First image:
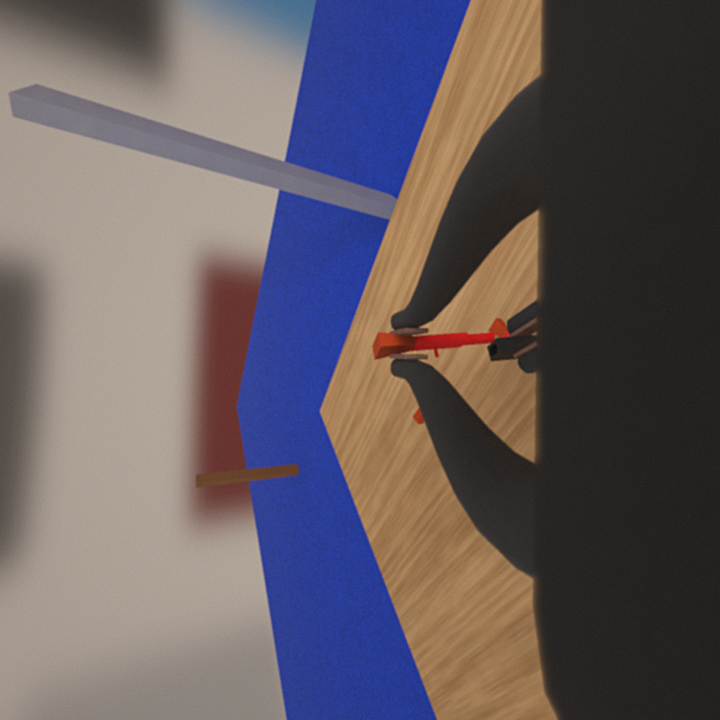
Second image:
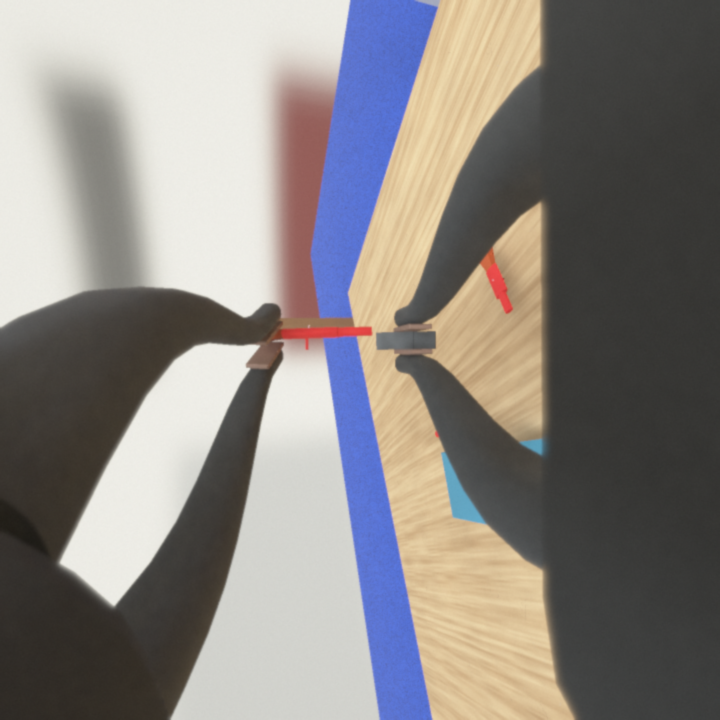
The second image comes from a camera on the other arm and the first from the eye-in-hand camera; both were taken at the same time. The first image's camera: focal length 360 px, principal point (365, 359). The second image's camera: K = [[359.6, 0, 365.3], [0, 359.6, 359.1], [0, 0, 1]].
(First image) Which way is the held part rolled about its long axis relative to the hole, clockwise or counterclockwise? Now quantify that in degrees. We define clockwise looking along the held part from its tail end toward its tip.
Unclear from this view: probably between 19 degrees clockwise and 13 degrees counterclockwise. I'd look again from closer, or from another side.
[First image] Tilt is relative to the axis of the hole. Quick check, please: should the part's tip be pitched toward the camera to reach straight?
Yes
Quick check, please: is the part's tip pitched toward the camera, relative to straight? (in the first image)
No
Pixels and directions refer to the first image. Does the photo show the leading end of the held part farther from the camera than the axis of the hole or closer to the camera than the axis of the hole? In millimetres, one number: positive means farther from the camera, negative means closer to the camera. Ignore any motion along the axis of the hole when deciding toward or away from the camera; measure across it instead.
-2.0
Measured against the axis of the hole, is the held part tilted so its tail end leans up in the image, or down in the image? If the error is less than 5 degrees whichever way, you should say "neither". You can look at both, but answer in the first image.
neither
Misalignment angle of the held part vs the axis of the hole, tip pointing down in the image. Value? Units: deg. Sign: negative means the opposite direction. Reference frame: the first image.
0
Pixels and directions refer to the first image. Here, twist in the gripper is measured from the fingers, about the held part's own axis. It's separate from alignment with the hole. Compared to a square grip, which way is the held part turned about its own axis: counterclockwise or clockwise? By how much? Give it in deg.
Can't tell exactly from this view: probably between 3 degrees clockwise and 29 degrees counterclockwise. A closer look or another angle would help.
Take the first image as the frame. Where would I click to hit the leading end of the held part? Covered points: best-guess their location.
(491, 337)
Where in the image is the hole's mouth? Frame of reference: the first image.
(493, 350)
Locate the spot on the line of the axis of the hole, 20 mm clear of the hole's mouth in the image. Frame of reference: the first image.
(450, 353)
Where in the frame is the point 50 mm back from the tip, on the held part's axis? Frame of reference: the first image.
(379, 346)
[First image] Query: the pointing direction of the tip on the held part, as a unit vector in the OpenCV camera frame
[0.97, -0.08, 0.21]
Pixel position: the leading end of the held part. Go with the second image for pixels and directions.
(372, 331)
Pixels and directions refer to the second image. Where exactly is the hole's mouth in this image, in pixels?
(376, 341)
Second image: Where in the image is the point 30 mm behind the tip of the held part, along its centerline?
(298, 333)
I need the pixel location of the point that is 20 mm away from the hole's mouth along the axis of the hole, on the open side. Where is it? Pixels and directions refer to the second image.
(329, 342)
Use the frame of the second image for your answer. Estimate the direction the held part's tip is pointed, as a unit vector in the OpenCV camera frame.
[1.00, -0.03, -0.01]
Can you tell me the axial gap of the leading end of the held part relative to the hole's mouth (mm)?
1.6 mm
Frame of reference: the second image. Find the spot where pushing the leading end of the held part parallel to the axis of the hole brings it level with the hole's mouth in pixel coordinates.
(376, 330)
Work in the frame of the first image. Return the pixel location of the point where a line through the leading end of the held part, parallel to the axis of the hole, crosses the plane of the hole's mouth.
(494, 337)
